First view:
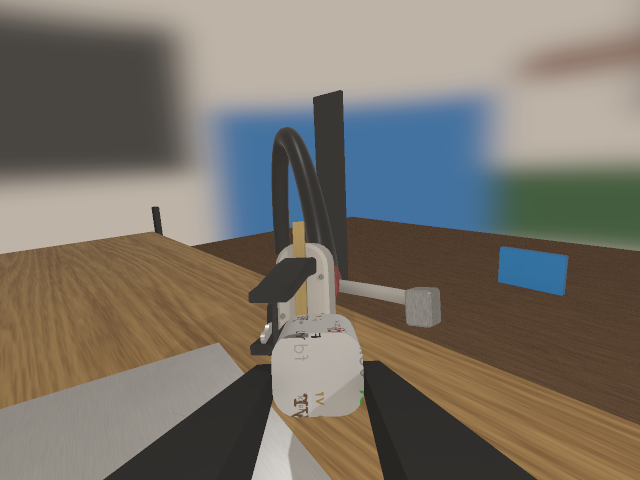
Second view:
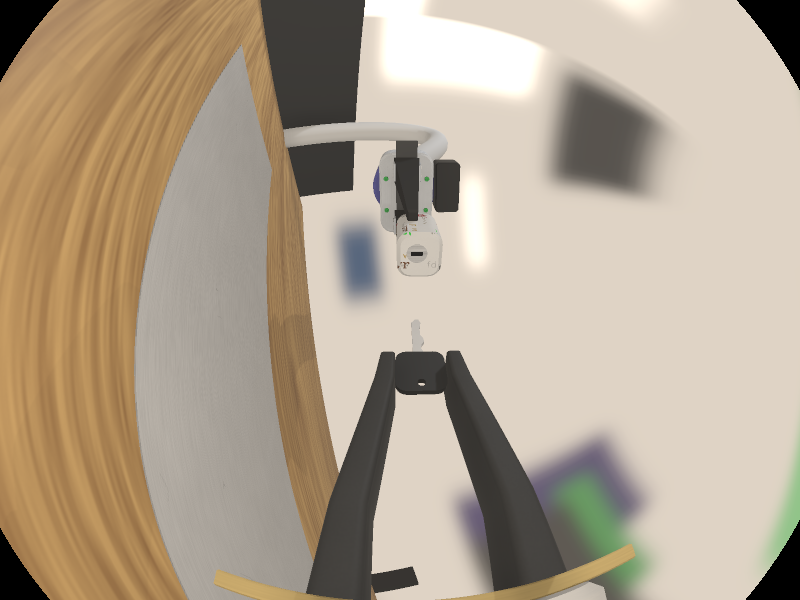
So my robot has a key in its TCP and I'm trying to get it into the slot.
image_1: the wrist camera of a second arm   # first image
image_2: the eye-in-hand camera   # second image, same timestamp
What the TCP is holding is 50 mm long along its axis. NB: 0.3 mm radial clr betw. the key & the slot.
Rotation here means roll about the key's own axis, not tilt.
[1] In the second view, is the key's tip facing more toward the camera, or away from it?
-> away
